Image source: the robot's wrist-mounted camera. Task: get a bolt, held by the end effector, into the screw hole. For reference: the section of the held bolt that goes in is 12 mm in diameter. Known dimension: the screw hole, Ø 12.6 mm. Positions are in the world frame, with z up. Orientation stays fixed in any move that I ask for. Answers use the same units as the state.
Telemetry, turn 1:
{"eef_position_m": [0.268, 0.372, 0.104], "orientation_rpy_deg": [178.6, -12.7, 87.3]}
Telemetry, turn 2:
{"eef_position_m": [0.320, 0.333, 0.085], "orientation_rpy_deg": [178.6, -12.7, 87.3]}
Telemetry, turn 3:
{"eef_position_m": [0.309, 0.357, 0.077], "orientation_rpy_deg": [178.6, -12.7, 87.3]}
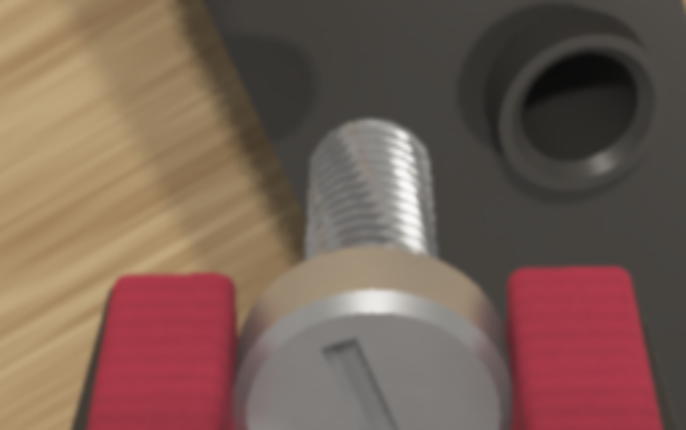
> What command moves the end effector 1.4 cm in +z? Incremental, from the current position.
[0.000, 0.000, 0.014]
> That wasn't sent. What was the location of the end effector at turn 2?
[0.320, 0.333, 0.085]
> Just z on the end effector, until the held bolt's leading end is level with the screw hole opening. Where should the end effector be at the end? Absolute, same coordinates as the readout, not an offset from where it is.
[0.309, 0.357, 0.070]
